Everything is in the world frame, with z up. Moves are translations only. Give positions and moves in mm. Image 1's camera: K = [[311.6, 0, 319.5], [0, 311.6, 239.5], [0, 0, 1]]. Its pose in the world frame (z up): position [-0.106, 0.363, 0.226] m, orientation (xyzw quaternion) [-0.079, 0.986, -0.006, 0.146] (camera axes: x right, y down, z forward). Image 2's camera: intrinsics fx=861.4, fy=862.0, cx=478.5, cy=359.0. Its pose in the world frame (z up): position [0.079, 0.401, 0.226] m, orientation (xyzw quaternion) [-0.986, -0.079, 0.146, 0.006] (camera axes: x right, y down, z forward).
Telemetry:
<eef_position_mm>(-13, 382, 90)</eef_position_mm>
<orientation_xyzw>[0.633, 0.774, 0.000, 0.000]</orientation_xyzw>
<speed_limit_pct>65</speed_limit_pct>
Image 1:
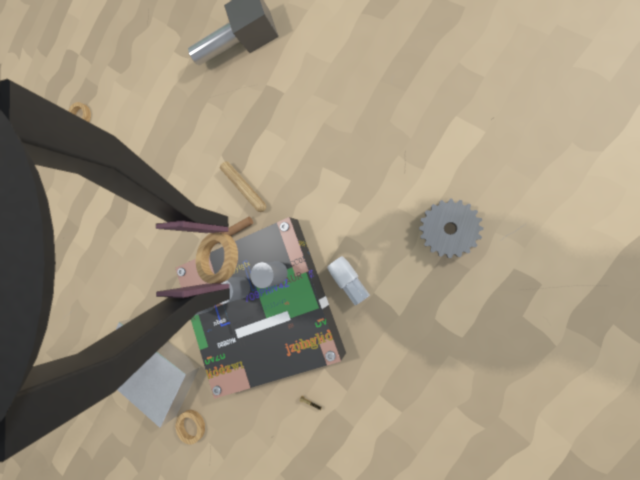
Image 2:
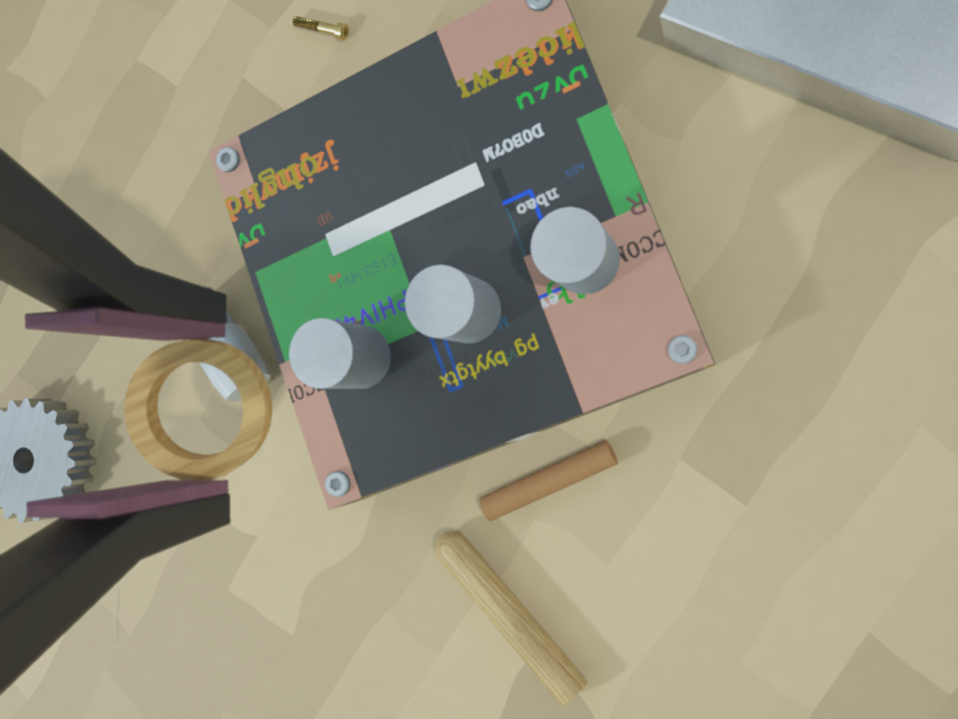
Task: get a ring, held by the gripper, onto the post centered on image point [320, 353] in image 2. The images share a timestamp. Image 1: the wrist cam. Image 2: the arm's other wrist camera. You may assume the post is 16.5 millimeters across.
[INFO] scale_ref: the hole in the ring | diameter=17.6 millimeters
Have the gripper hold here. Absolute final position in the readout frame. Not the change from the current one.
(-13, 382, 90)

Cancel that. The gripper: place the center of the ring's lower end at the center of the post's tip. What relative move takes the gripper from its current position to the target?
(-2, 12, -46)
